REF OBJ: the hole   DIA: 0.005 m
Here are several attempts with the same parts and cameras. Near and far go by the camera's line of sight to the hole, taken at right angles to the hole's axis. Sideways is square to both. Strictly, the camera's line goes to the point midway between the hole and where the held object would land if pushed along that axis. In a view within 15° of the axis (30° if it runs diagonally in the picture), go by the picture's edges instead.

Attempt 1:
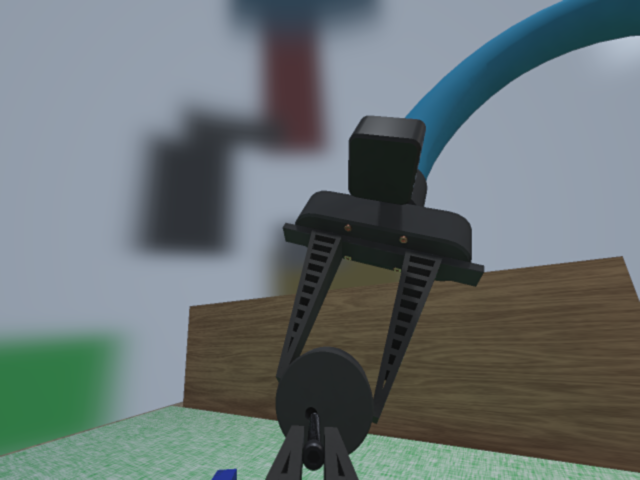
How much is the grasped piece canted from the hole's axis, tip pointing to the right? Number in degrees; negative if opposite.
-6
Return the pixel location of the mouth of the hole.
(311, 414)
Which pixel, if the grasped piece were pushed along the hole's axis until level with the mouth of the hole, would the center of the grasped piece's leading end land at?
(316, 415)

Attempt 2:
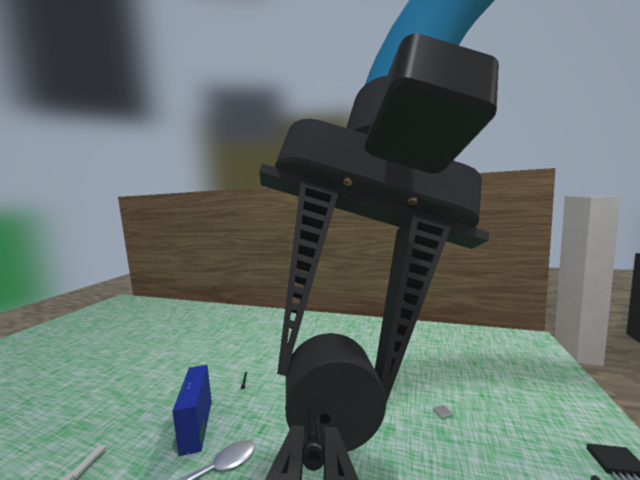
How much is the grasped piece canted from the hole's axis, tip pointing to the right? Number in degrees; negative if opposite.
2
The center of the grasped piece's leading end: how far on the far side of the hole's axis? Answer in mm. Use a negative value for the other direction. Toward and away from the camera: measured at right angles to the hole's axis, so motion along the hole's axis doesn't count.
-1.9
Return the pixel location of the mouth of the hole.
(324, 419)
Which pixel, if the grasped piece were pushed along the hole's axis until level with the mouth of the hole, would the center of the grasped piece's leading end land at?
(314, 417)
